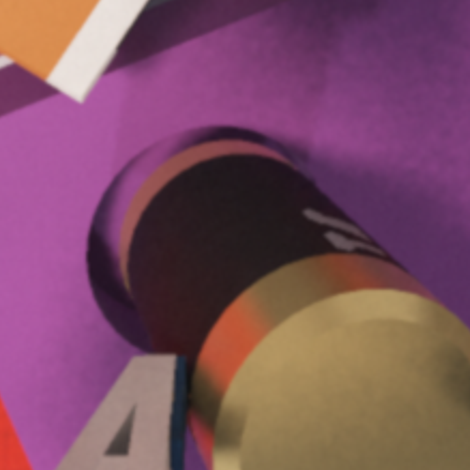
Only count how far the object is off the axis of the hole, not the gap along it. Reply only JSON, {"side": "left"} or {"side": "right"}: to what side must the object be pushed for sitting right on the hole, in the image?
{"side": "right"}
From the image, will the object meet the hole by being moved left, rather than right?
No
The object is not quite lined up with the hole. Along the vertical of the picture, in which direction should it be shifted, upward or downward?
Downward
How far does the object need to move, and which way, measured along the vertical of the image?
6 mm toward the bottom
